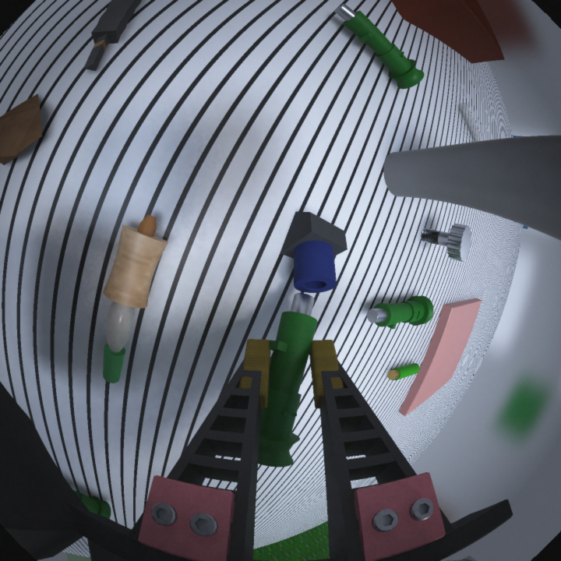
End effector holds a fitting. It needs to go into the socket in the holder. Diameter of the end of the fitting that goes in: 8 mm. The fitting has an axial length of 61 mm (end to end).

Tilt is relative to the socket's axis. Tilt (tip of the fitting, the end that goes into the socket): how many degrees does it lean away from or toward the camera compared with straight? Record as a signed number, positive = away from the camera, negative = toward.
1.8°
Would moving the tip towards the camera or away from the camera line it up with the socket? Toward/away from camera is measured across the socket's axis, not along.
Towards
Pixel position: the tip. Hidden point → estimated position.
[304, 297]
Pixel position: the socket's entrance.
[315, 285]
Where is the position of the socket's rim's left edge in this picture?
[304, 285]
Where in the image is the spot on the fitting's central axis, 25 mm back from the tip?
[289, 360]
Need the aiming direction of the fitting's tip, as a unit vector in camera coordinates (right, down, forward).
[0.24, -0.89, 0.39]
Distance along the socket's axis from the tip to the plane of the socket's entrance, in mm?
3.0 mm
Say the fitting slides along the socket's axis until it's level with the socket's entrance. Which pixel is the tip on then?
[304, 289]
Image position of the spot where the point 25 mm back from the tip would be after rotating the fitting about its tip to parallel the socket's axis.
[305, 362]
